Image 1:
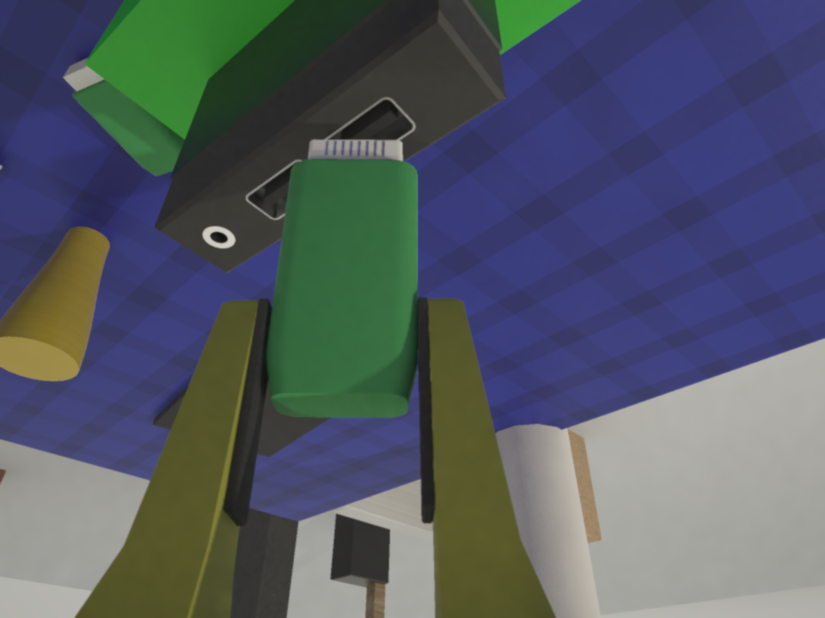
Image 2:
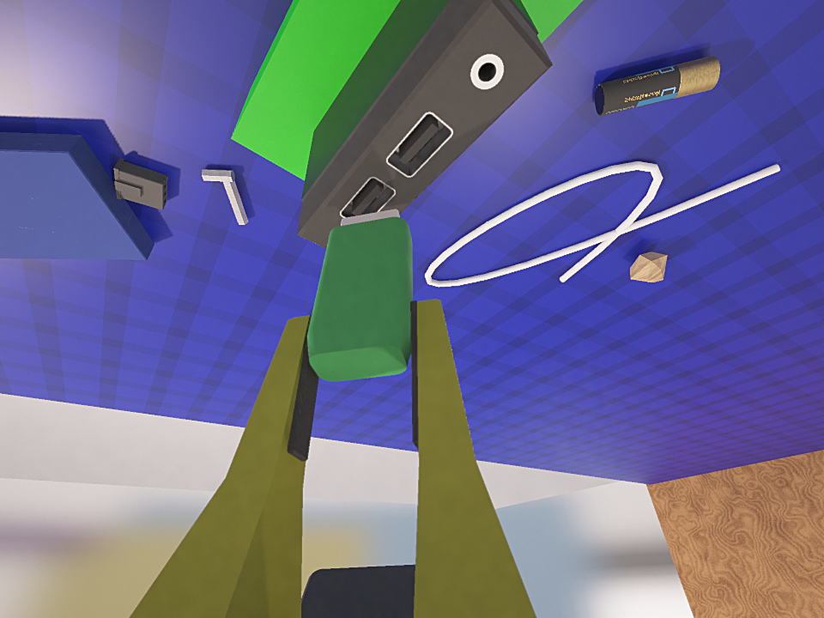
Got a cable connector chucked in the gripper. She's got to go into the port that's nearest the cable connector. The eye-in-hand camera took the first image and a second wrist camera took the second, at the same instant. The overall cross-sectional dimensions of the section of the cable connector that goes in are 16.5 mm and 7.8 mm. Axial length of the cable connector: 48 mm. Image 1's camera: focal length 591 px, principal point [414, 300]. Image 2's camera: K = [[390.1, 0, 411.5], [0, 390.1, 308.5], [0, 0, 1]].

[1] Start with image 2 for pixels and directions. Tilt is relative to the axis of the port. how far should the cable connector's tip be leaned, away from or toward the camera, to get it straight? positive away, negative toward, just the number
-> -7°
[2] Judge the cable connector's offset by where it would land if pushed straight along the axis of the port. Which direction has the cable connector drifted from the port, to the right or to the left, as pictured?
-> It has drifted to the right.
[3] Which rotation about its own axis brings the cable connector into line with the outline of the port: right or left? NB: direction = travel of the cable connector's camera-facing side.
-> left
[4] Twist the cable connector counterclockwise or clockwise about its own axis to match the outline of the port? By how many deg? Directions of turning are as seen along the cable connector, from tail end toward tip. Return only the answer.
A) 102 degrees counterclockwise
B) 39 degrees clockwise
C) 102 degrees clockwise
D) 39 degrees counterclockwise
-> D
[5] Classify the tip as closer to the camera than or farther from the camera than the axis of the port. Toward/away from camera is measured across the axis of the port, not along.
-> farther
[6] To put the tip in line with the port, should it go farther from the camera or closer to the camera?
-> closer
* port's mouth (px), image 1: [367, 135]
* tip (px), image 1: [357, 154]
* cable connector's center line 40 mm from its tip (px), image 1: [344, 354]
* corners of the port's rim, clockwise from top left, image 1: [321, 143], [387, 96], [415, 127], [350, 170]
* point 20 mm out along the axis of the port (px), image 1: [361, 208]
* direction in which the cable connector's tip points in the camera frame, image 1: [0.00, -0.87, 0.49]
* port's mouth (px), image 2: [367, 203]
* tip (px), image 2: [372, 224]
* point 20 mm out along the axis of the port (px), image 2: [365, 253]
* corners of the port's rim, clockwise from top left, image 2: [372, 176], [396, 191], [362, 226], [339, 214]
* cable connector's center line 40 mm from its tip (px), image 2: [361, 333]
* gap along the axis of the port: 8 mm
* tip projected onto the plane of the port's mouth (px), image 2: [373, 206]
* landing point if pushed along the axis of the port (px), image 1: [360, 128]
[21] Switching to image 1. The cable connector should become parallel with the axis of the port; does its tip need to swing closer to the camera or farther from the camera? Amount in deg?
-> farther, 8 degrees
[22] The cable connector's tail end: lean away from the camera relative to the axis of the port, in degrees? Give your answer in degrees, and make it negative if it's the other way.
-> 8
